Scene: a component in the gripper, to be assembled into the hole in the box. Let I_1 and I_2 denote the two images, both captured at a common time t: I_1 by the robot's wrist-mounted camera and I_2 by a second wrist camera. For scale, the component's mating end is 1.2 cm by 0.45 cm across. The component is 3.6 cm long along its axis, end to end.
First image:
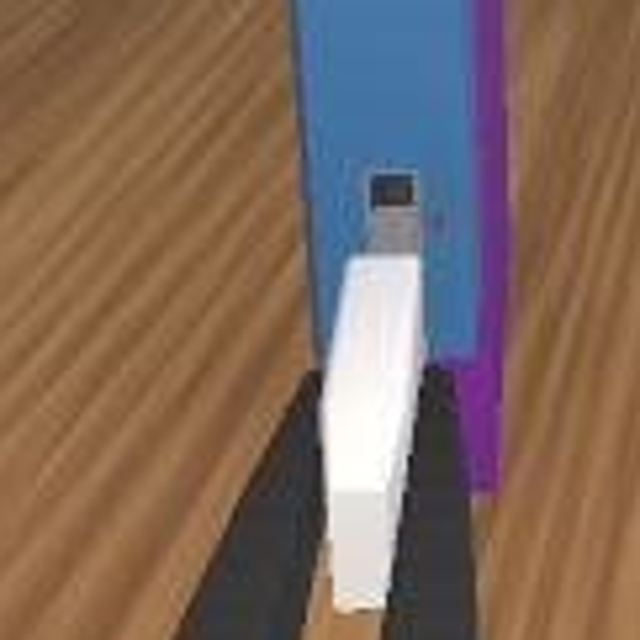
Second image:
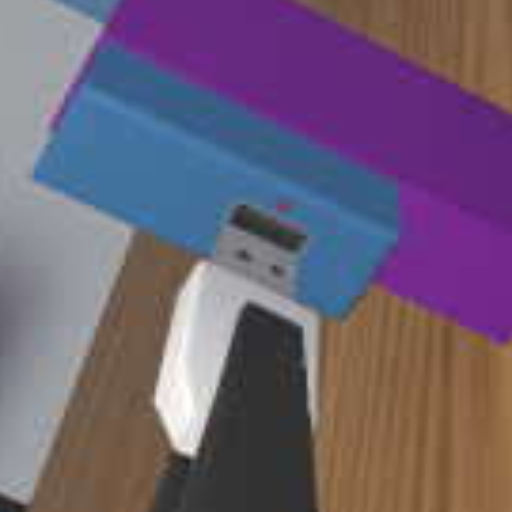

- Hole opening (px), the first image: [393, 221]
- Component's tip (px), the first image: [397, 251]
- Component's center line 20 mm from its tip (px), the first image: [379, 395]
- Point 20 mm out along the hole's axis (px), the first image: [369, 352]
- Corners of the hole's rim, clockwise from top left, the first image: [369, 175], [412, 174], [417, 267], [374, 267]
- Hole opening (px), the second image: [267, 230]
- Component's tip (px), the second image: [255, 250]
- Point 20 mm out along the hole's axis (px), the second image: [255, 323]
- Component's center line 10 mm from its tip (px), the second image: [250, 295]
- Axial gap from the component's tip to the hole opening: 7.7 mm
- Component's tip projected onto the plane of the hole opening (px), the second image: [260, 218]
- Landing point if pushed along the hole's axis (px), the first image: [405, 206]
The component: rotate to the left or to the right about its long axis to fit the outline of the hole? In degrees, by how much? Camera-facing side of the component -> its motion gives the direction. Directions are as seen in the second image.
0 deg
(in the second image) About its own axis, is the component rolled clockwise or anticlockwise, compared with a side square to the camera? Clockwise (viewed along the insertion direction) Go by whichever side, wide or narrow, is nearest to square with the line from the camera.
Clockwise
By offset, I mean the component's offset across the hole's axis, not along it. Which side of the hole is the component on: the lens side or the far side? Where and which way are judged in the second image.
the lens side
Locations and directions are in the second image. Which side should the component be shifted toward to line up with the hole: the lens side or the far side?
the far side
